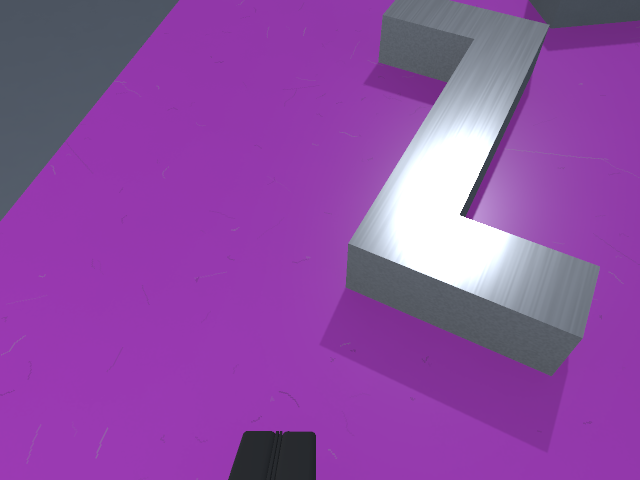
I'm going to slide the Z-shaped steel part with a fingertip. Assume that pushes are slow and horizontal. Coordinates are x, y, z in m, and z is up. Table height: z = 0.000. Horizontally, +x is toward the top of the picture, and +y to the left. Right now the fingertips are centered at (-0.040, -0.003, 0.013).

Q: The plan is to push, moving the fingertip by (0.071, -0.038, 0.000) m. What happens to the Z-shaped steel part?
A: It slides along with almost no turn.

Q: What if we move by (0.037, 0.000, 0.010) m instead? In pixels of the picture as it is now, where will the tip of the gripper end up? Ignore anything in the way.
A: (283, 312)

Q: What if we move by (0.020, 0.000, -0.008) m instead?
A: (284, 403)

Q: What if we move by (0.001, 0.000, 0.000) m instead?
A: (279, 470)
